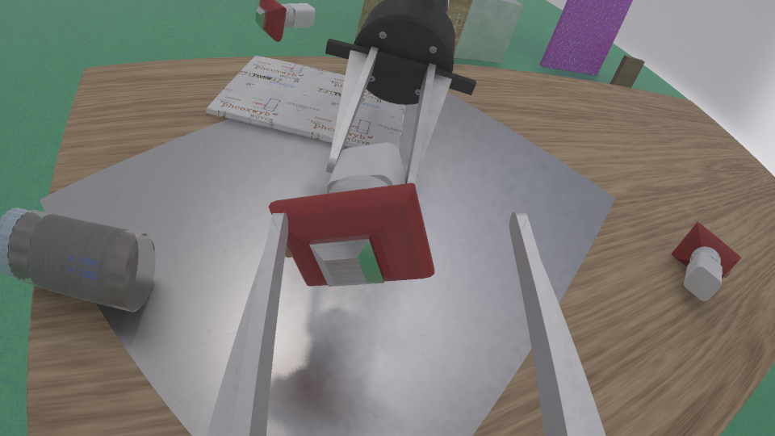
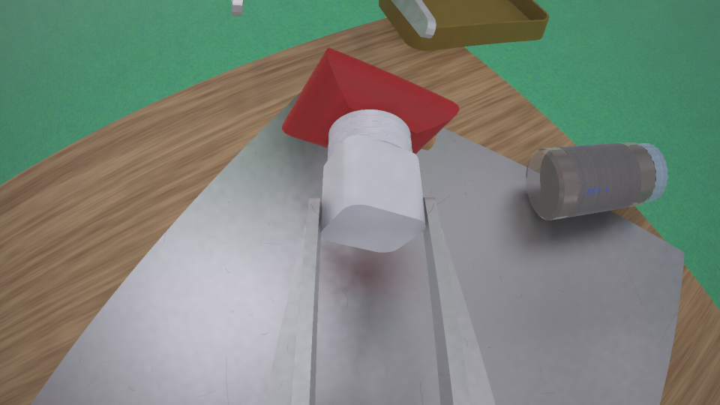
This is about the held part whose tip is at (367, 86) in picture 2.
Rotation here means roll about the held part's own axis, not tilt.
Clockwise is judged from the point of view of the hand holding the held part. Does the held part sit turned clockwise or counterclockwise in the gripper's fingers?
Clockwise
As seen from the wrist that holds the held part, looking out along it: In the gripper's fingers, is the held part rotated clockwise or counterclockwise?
Clockwise
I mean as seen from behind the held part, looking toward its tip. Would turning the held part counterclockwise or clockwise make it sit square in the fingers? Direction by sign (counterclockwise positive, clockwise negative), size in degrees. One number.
+28
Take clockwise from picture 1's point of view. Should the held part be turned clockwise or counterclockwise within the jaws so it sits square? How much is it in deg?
Clockwise, 28 degrees
